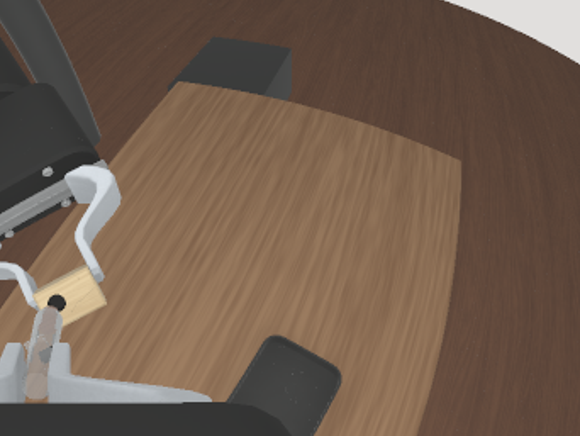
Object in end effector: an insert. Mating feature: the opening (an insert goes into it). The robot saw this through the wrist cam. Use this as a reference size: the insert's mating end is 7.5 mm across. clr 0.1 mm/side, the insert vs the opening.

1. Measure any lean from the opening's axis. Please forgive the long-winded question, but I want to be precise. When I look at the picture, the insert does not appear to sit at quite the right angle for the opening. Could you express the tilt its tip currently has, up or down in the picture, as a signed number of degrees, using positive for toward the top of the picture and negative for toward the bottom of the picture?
+2°
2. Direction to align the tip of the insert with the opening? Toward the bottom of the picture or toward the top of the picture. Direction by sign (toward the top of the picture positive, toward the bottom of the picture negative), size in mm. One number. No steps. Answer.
0.2
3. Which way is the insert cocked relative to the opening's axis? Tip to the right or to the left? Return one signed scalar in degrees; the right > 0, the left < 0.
-1
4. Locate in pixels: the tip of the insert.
(49, 315)
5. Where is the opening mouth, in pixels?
(56, 303)
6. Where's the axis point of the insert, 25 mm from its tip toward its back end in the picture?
(45, 335)
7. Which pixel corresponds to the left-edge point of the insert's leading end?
(39, 315)
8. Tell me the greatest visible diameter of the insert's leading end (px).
20
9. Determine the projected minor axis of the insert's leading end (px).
19
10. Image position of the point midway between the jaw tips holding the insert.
(39, 368)
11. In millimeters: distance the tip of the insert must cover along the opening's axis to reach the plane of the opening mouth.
Unclear when looking along the axis: probably 18 to 38 mm. A look from the side would settle it.
